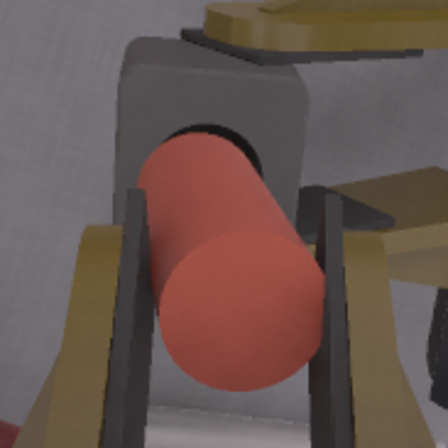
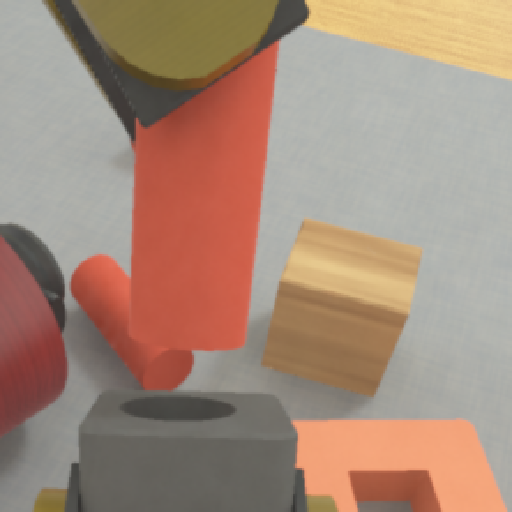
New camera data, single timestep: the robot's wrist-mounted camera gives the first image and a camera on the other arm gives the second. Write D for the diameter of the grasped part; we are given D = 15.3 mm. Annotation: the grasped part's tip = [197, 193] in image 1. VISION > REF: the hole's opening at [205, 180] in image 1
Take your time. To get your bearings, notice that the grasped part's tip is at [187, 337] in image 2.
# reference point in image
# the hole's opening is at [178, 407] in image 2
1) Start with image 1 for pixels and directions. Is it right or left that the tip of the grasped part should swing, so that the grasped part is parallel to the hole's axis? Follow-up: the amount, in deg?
5° right

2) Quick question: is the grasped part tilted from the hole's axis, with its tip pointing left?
Yes

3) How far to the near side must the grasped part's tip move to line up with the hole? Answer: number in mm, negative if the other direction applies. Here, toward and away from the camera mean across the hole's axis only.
-1.2

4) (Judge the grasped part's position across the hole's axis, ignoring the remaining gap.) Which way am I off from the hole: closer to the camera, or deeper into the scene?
Closer to the camera.

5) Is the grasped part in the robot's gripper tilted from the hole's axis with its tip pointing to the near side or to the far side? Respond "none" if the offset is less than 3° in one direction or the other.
none

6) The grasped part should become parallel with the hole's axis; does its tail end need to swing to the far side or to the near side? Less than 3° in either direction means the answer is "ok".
ok
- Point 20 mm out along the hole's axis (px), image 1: [212, 232]
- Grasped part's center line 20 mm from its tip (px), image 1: [217, 243]
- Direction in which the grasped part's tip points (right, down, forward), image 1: [-0.16, -0.36, 0.92]
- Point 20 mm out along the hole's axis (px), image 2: [180, 244]
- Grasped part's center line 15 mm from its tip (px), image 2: [196, 210]
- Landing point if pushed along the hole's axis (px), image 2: [185, 405]
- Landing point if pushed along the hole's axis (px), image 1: [195, 172]
